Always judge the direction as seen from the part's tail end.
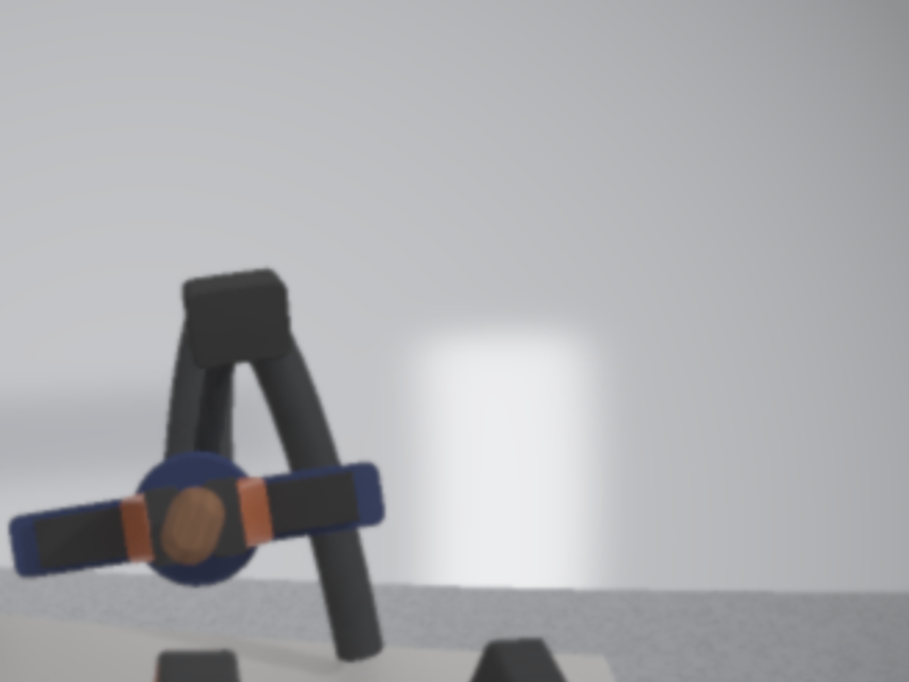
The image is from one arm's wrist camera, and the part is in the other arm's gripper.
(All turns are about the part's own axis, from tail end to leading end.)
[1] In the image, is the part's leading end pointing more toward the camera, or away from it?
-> toward
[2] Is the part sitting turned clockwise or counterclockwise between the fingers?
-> counterclockwise
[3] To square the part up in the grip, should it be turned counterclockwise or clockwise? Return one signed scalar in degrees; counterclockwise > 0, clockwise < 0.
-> -27
